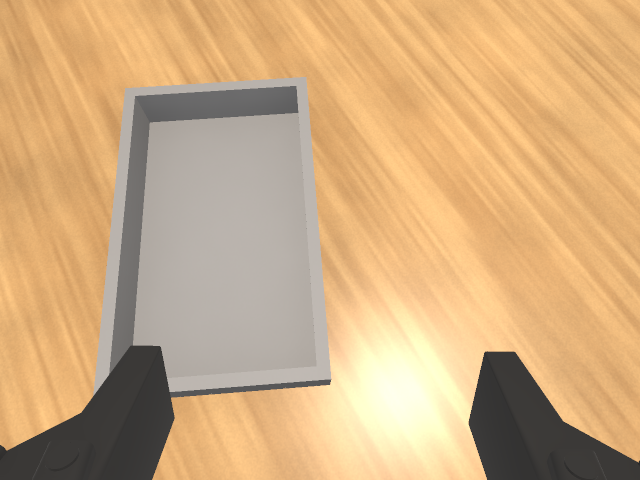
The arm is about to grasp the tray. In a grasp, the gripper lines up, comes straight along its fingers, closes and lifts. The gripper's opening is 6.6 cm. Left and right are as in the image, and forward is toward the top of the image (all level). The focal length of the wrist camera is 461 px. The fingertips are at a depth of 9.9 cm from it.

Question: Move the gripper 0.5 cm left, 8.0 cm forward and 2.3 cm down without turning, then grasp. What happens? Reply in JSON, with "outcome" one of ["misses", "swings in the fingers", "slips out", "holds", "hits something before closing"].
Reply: {"outcome": "misses"}
